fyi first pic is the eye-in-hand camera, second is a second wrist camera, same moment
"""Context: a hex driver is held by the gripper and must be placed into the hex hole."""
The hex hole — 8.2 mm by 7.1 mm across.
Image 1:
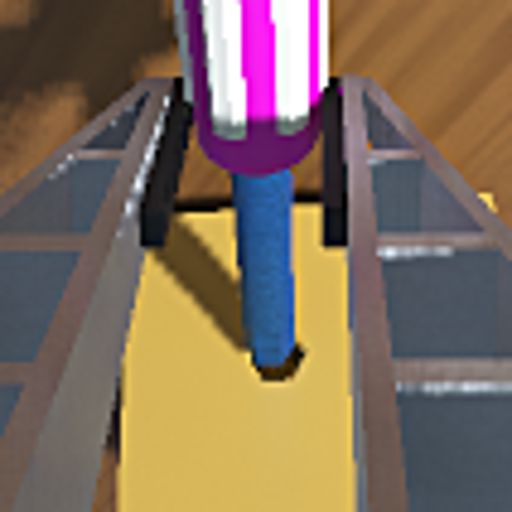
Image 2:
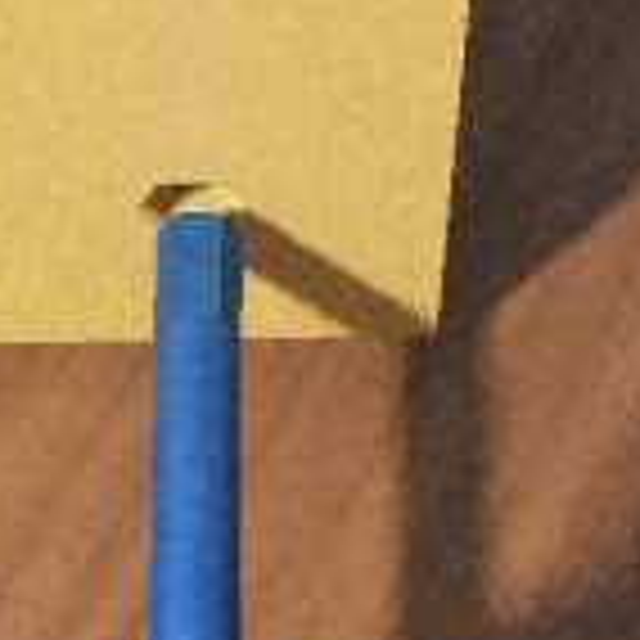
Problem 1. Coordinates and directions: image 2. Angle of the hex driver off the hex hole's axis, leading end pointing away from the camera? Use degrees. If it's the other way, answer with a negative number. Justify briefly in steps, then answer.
If it were straight, the hex driver would be seen about 60° from end-on
It's seen about 62° from end-on
Its back end leans 62 - 60 = 2° further from the camera, so its leading end points nearer to the camera
Answer: -2
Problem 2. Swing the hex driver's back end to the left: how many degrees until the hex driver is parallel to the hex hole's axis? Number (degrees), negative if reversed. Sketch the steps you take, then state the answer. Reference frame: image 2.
Leading end at (199, 228)
30 mm back along its center line: (195, 560)
If it were straight, that would be at (193, 556)
The difference has a component of 2.8 px to the right
At about 12.29 px/mm, that's 2.8 / 12.29 = 0.2 mm
Its back end leans asin(0.2 / 30) = 0° that way
Answer: 0
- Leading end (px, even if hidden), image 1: (269, 345)
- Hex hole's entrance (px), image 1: (275, 353)
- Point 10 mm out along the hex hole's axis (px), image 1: (274, 319)
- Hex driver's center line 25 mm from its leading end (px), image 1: (264, 248)
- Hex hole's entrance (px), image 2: (190, 209)
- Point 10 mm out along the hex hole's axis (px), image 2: (187, 313)
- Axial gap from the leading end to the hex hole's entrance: 1.7 mm
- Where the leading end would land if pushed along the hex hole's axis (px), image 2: (199, 211)
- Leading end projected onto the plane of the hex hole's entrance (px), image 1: (269, 350)
